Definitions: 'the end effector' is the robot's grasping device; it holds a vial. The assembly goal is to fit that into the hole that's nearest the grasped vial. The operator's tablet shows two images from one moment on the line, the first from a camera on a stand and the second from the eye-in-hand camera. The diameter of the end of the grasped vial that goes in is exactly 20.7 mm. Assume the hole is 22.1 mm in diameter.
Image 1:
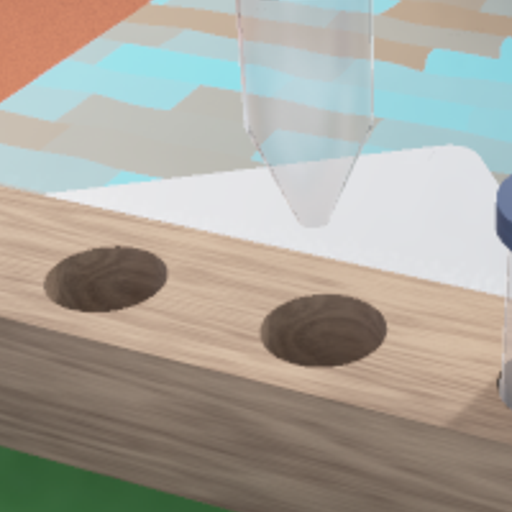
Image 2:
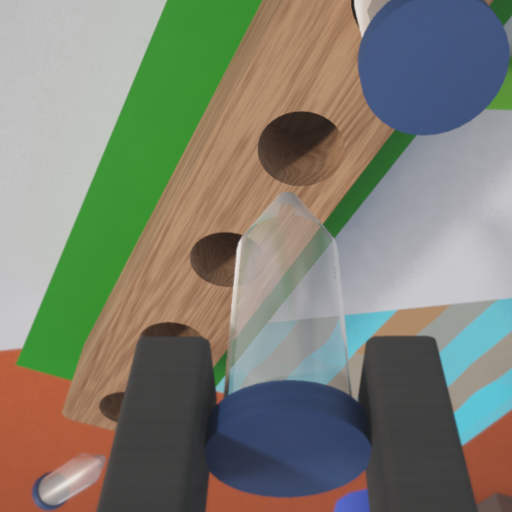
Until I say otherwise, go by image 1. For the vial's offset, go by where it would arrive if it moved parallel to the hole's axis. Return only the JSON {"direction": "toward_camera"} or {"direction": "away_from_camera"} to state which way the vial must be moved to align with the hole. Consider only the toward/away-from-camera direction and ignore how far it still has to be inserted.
{"direction": "toward_camera"}
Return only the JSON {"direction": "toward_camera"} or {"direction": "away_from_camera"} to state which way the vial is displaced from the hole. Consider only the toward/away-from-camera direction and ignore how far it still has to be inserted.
{"direction": "away_from_camera"}
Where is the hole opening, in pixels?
(323, 329)
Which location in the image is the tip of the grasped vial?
(313, 220)
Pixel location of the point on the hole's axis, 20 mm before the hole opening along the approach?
(319, 230)
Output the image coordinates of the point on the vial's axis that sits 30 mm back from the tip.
(306, 54)
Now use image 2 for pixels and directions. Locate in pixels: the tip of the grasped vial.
(287, 200)
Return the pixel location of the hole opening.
(301, 150)
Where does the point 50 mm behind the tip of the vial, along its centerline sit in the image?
(287, 382)
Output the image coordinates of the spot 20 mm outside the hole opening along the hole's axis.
(302, 197)
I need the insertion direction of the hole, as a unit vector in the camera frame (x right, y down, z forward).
[-0.03, -0.66, 0.75]
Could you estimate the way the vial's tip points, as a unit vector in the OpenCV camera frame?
[-0.03, -0.66, 0.75]
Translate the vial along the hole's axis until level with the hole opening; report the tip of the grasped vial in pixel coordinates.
(287, 153)
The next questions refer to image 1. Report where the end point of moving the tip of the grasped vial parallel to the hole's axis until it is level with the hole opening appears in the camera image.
(317, 318)
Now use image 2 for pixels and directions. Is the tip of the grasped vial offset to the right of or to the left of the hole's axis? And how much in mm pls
left, 4 mm
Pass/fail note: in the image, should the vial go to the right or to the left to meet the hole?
To the right
